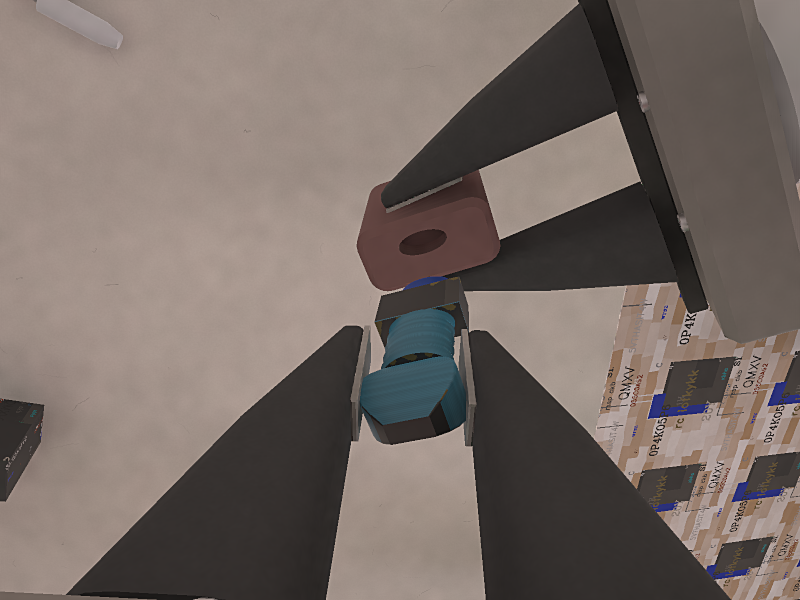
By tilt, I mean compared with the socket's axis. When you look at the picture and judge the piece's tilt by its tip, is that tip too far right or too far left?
The tip is too far right.

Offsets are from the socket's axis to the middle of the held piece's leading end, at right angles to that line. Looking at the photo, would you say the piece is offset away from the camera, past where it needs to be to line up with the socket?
Yes

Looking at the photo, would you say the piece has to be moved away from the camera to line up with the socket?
No

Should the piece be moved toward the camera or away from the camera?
toward the camera

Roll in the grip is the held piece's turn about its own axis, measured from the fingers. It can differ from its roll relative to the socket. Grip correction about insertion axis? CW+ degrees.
+19°

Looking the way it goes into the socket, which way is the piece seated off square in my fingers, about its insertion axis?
Counterclockwise

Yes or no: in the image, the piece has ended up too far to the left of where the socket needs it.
No

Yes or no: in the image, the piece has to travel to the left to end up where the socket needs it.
Yes
